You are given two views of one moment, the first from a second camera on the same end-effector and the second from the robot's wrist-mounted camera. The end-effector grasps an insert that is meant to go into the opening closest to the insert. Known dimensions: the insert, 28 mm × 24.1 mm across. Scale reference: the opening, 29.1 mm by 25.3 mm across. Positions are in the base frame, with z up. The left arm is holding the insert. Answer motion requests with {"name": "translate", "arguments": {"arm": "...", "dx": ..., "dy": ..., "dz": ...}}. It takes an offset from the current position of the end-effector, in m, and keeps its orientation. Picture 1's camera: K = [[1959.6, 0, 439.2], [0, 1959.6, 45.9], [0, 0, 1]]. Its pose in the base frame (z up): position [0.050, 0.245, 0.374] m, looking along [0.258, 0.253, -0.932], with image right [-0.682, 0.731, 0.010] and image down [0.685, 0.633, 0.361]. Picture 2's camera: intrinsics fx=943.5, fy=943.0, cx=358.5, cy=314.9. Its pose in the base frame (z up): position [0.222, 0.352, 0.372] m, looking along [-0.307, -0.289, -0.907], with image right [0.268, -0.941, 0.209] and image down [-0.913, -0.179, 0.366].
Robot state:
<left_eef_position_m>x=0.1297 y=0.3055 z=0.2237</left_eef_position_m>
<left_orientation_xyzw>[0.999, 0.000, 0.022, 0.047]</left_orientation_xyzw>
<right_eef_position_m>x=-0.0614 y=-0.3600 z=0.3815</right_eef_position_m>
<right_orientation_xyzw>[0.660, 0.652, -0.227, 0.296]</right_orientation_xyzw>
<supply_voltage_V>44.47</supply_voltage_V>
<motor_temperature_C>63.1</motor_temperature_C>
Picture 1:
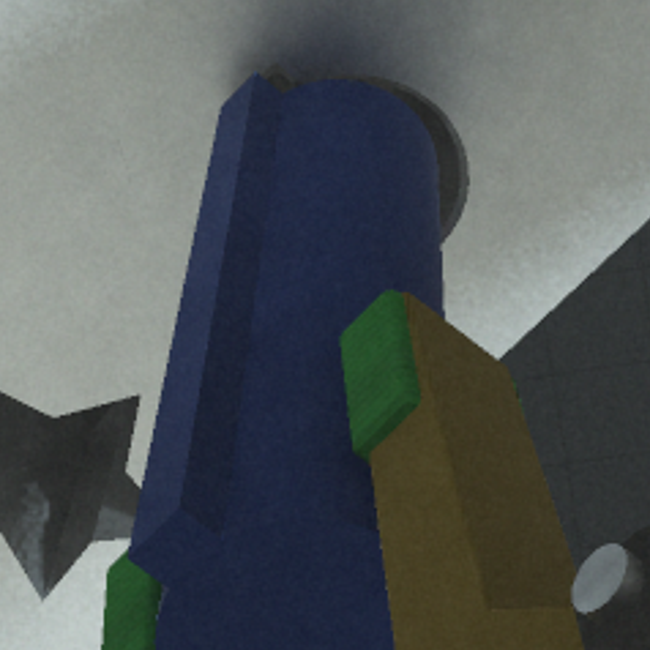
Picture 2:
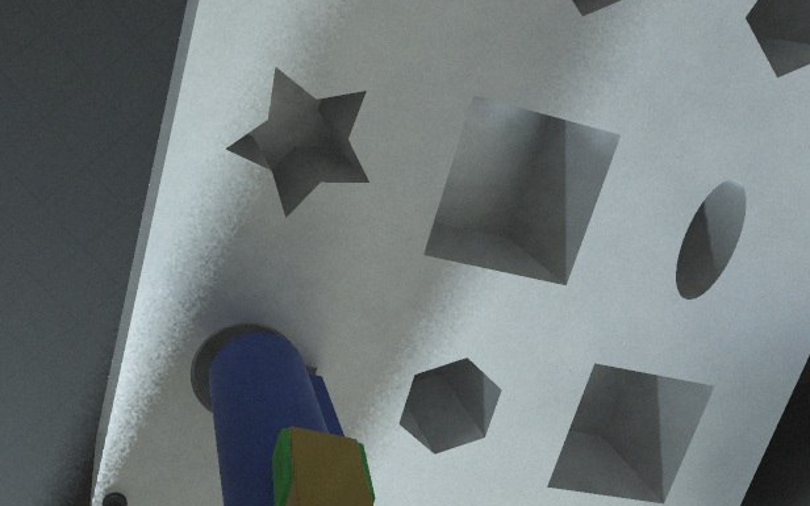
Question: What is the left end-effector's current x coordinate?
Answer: 0.1297

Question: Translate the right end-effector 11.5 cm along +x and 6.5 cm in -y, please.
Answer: {"name": "translate", "arguments": {"arm": "right", "dx": 0.1150, "dy": -0.0650, "dz": 0.0000}}
